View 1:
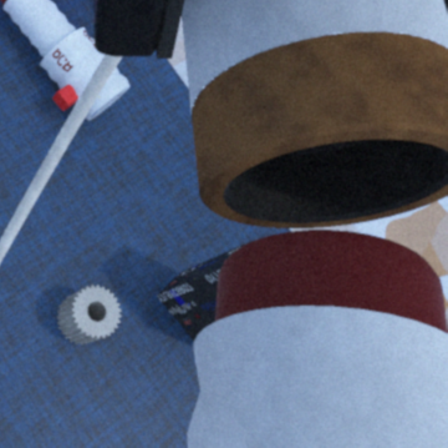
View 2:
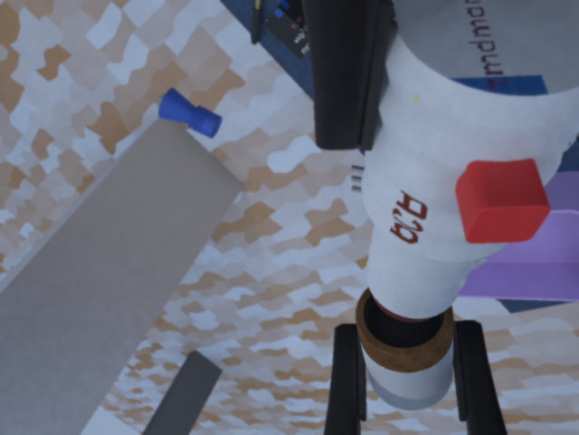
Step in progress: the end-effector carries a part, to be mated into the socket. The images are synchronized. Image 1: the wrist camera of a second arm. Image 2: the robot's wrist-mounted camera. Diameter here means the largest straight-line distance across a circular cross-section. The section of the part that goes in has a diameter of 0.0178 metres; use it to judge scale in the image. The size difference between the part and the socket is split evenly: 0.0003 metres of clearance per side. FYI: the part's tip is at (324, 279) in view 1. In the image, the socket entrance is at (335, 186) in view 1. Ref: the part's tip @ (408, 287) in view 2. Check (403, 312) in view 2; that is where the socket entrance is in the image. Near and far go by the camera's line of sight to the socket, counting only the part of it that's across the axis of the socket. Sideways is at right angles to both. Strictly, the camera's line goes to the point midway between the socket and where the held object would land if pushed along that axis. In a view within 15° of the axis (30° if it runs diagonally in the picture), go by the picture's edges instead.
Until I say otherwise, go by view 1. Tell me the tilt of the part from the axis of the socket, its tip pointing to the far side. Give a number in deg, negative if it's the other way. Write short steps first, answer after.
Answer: If it were straight, the part would be seen about 76° from end-on
It's seen about 64° from end-on
Its tail end leans 76 - 64 = 12° to the near side, so its tip points to the far side
Answer: 12
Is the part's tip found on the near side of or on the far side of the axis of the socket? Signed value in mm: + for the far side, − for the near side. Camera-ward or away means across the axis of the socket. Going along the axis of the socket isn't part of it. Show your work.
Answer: View 1: tip at (324, 279), socket at (335, 186)
View 2: tip at (408, 287), socket at (403, 312)
Let g be the gap along the axis, d the offset away from view 1's camera, and s the offset to the right in view 1
s ≈ -2.2 mm
In view 1 it looks 7.6 mm out along the axis: 0.94 g + 0.34 d + 0.01 s = 7.6
In view 2 it looks 5.5 mm out along the axis: 0.53 g + 0.8 d - 0.28 s = 5.5
Solving: g = 7.8 mm, d = 1.0 mm
Answer: 1.0
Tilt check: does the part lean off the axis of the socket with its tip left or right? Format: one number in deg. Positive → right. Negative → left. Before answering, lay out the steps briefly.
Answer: Tip at (324, 279)
10 mm back along its center line: (327, 396)
If it were straight, that would be at (345, 402)
The difference has a component of 15.4 px left
At about 13.41 px/mm, that's 15.4 / 13.41 = 1.1 mm
Its tail end leans asin(1.1 / 10) = 6° that way, so its tip points right
Answer: 6
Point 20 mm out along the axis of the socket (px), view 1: (380, 430)
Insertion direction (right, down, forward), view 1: [-0.01, -0.91, 0.42]
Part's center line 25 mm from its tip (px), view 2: (427, 234)
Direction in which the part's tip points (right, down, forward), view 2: [0.03, 0.53, 0.85]
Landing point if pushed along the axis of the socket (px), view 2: (409, 305)
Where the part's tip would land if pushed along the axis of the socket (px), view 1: (310, 194)
